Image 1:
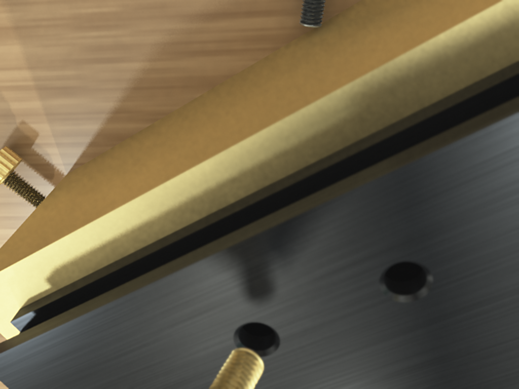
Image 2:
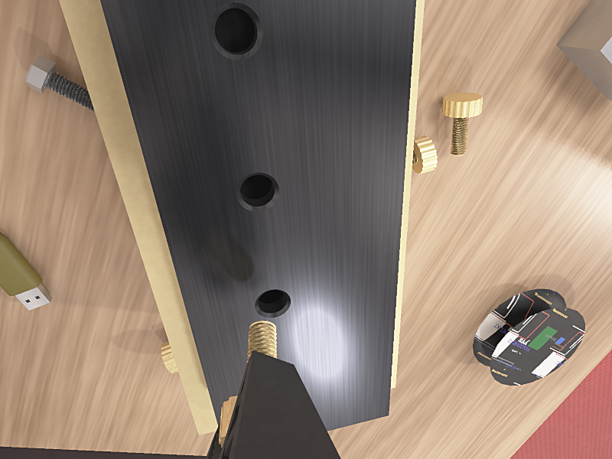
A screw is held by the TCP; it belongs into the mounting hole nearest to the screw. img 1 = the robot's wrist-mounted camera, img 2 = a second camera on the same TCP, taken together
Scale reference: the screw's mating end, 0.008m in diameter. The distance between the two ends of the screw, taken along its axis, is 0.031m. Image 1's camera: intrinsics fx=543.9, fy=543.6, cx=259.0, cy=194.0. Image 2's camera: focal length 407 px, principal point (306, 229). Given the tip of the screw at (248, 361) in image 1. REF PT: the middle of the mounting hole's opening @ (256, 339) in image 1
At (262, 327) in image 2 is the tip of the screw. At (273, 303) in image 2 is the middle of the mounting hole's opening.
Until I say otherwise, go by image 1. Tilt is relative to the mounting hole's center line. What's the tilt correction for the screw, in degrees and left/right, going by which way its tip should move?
17° left
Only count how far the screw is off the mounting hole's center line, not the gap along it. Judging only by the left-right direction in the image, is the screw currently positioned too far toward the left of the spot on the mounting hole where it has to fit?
Yes
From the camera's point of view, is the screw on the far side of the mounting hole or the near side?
The near side
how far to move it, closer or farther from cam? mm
farther, 5.0 mm
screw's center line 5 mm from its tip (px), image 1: (238, 377)
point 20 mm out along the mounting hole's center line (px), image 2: (284, 350)
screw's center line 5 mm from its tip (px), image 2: (262, 343)
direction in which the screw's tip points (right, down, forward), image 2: [-0.06, -0.70, 0.71]
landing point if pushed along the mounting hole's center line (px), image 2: (257, 301)
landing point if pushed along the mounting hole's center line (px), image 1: (254, 323)
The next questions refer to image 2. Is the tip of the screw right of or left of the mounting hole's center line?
left
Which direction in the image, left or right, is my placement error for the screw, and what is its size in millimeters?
Left, 4.5 mm
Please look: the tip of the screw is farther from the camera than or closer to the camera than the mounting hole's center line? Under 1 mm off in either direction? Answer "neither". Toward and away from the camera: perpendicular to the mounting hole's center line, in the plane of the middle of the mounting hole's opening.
closer
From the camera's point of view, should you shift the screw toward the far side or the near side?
The far side
